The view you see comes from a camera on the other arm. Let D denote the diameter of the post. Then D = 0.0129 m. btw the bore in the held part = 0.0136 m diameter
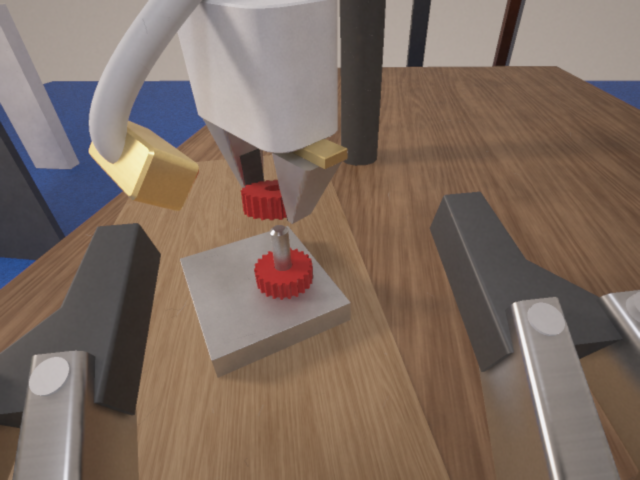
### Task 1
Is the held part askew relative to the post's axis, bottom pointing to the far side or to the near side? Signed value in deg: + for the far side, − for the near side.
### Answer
-11.5
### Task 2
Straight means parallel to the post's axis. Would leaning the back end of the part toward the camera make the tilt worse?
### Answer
No
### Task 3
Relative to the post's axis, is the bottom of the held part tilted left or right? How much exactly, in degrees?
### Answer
1.9° left
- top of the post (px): (278, 228)
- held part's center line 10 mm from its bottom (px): (275, 194)
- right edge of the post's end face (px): (285, 227)
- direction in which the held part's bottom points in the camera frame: [0.03, 0.91, 0.41]
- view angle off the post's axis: 56.3°
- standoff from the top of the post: 16.1 mm
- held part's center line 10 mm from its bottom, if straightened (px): (275, 195)
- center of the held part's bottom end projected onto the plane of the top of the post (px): (279, 228)
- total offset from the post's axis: 0.4 mm
